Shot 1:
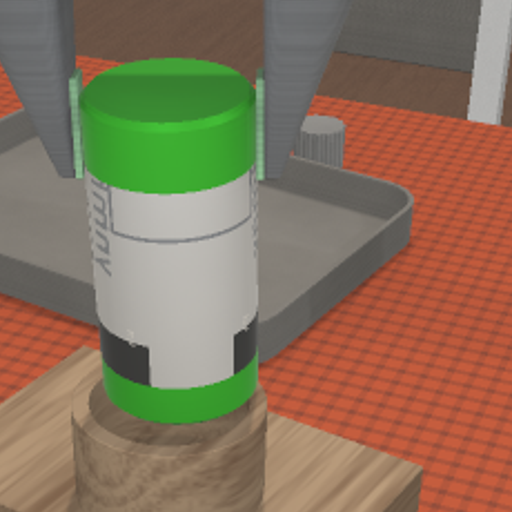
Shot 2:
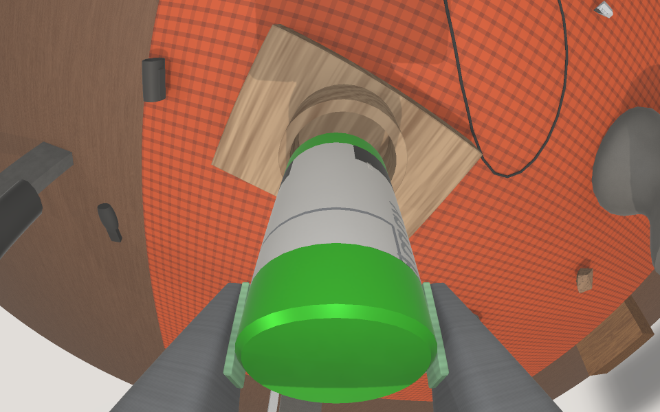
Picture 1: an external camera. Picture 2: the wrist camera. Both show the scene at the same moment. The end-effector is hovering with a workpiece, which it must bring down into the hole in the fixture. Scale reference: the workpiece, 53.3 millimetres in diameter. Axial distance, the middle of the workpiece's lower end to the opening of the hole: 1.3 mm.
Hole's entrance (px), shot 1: [169, 400]
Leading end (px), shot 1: [181, 383]
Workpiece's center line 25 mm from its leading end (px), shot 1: [178, 321]
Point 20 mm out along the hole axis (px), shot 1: [168, 349]
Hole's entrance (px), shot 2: [342, 163]
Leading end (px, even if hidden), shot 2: [336, 179]
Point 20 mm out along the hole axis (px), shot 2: [342, 182]
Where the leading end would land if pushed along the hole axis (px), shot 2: [336, 178]
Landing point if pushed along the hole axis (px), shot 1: [181, 386]
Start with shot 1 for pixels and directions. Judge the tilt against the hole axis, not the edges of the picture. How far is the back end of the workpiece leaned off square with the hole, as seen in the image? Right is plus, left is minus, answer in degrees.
-2°
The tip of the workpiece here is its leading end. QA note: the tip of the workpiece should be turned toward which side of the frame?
Left
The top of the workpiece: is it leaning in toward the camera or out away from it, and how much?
In toward the camera, 2 degrees
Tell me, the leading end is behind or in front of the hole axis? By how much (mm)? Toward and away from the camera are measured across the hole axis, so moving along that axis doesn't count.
9 mm behind
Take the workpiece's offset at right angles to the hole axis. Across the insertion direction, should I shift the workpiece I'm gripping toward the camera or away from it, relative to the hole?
I should shift it toward the camera.
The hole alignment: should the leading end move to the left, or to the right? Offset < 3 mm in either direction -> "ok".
Left
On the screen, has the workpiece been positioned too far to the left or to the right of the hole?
It has been positioned too far to the right.
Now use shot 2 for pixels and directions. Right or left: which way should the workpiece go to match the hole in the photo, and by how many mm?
Right, 3 mm
